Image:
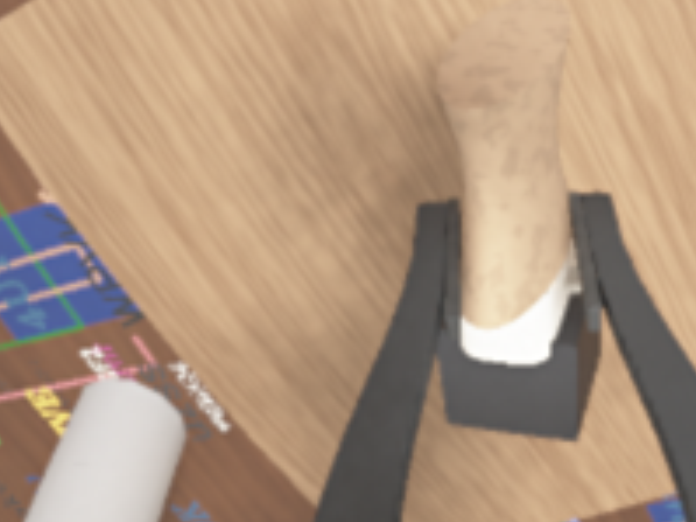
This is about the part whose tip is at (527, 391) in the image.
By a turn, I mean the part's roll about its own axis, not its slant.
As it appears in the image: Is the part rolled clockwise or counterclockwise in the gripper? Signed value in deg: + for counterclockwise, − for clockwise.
-17

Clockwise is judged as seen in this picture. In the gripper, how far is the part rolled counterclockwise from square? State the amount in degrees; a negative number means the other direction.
-17
